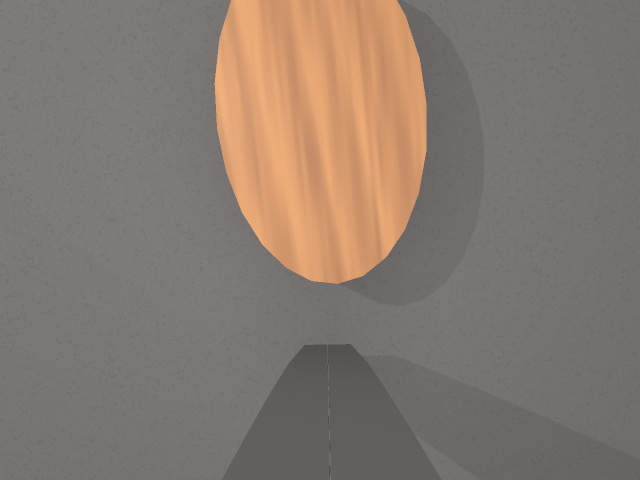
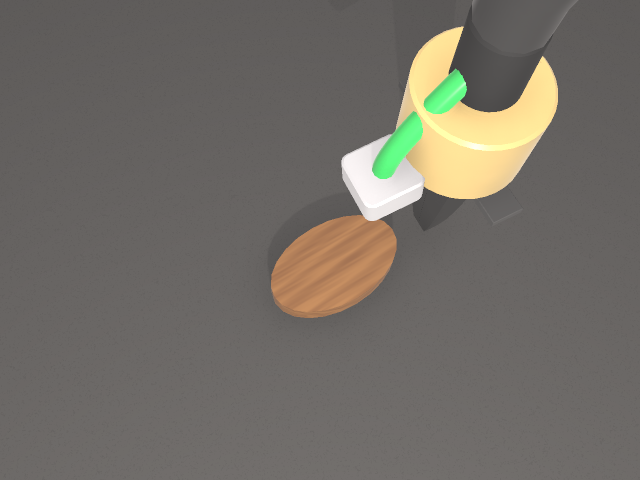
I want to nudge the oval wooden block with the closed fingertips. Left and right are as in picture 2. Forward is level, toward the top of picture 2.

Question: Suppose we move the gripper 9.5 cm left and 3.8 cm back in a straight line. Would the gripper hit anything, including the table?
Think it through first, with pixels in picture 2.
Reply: Path of the gripper's tip: (425, 220) to (305, 264)
Height above the table: 1.0 cm to 1.0 cm
After 2.2 cm, a finger hits the oval wooden block at (392, 228).
Answer: Yes.
